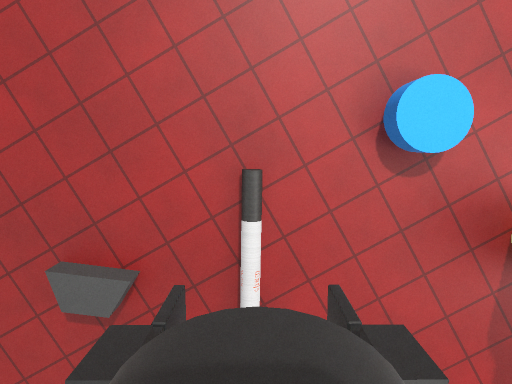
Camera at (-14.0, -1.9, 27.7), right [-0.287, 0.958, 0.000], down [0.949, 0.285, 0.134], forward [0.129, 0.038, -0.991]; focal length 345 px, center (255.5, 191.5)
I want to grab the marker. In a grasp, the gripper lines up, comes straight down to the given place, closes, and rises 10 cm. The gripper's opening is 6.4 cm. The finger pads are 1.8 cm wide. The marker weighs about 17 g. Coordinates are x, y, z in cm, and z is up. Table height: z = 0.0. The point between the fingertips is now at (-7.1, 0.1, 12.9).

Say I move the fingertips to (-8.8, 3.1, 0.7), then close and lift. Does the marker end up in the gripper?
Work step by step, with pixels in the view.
Open fingertips: (257, 227) and (337, 226)
Their height above the table: 0.7 cm
Way in: a finger hits the marker at (251, 217).
Answer: No
